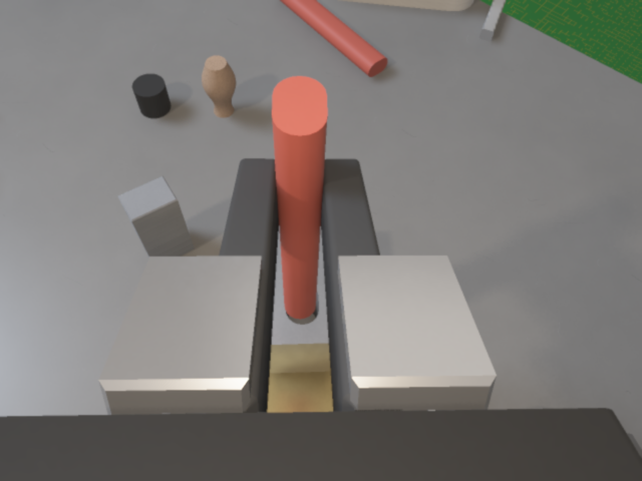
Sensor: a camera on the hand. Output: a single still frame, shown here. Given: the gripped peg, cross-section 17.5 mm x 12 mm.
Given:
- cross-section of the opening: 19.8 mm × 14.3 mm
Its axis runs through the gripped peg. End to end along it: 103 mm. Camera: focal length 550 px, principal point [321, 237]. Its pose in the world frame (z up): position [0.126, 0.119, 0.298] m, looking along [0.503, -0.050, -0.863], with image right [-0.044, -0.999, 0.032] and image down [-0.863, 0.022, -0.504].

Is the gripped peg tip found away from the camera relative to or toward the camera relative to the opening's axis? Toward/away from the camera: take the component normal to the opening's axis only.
toward
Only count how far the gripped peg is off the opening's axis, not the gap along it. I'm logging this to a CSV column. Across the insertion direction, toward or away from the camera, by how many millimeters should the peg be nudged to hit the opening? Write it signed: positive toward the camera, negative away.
-8.7
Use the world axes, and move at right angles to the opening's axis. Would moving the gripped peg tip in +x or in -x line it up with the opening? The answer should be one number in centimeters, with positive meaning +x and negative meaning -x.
0.87
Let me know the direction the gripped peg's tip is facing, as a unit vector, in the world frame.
[0.00, 0.00, -1.00]
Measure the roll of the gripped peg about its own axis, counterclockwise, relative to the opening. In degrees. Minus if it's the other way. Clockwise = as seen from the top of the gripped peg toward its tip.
-1
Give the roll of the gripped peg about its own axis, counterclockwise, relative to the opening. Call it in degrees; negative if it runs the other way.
-1
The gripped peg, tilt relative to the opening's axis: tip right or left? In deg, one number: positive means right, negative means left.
0
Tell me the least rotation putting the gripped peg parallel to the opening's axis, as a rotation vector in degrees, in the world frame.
[0, 0, 0]
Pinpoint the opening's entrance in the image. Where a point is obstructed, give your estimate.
[302, 302]
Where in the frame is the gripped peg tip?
[300, 297]
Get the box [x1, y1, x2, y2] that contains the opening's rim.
[285, 282, 319, 324]
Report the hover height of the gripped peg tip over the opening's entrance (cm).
2.52 cm
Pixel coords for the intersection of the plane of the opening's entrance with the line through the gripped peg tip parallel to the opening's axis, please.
[300, 322]
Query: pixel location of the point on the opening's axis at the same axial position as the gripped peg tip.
[302, 276]
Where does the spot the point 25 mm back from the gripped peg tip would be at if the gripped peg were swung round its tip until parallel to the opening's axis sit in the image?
[300, 267]
